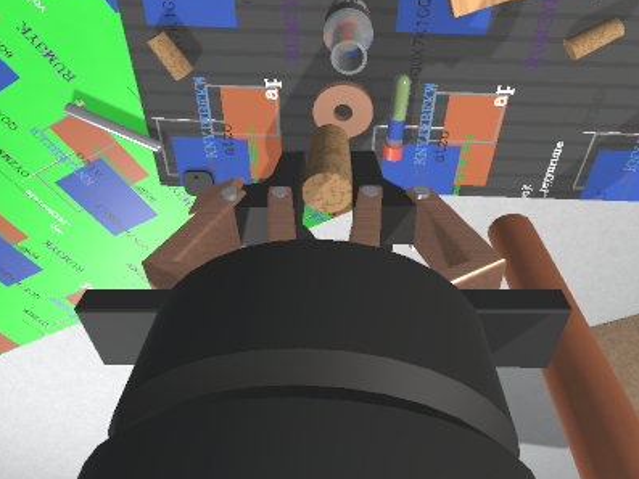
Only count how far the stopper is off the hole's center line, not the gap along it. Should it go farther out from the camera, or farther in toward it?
Farther in toward the camera, 4.5 mm.
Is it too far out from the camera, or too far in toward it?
Too far out from the camera, 4.5 mm.
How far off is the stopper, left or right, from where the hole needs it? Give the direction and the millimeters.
8.4 mm left
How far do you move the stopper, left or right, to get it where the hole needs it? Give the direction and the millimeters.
8.4 mm right
